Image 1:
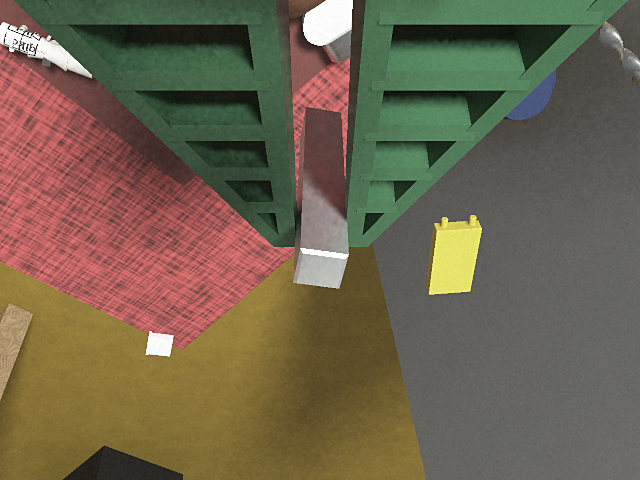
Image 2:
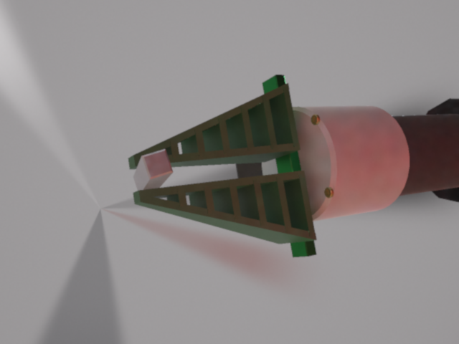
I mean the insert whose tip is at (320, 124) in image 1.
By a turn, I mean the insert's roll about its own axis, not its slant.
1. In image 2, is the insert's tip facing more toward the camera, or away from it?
toward
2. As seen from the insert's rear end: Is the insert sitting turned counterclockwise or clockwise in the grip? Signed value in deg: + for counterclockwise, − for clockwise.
-10
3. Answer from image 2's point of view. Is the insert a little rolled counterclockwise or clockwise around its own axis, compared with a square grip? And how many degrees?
counterclockwise, 10°
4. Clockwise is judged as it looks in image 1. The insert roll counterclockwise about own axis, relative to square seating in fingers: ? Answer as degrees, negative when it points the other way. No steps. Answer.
-10
